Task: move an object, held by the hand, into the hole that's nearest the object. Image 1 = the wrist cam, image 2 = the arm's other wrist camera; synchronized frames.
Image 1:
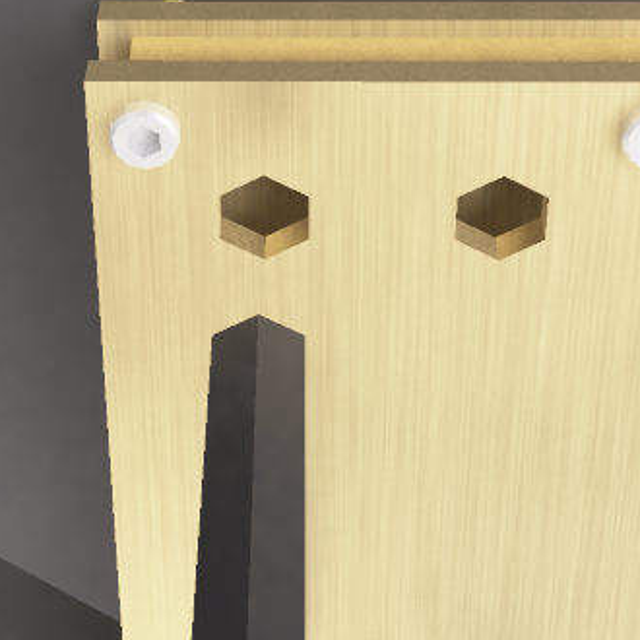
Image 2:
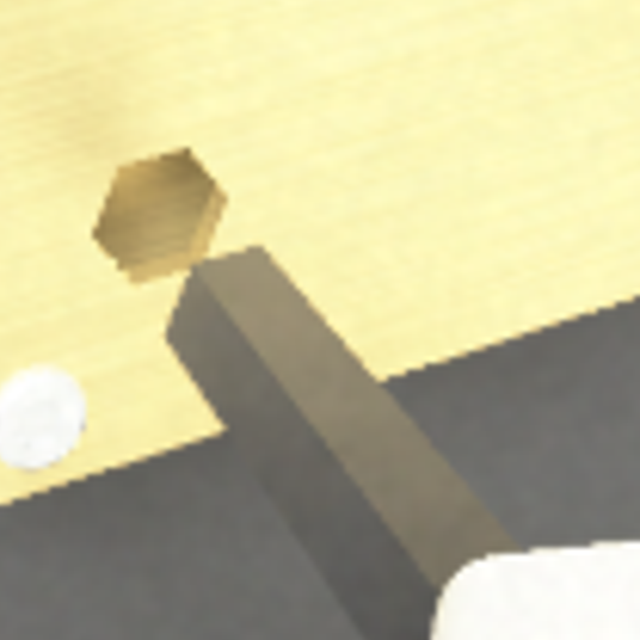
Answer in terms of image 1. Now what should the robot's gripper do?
It's lined up and straight, so slide it straight in.
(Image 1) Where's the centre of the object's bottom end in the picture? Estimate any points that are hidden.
(259, 351)
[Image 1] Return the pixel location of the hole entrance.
(264, 218)
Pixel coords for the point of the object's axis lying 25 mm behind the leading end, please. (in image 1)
(251, 574)
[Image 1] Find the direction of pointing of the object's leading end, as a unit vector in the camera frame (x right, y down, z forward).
[0.02, -0.47, 0.88]
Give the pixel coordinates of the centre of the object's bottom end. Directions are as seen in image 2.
(230, 311)
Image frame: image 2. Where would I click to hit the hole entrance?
(160, 216)
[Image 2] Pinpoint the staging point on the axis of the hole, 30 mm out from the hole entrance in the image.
(277, 371)
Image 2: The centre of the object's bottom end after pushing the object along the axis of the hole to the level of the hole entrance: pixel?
(159, 217)
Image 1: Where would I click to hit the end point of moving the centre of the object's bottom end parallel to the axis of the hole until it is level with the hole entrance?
(263, 217)
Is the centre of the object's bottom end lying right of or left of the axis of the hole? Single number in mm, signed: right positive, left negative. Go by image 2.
0
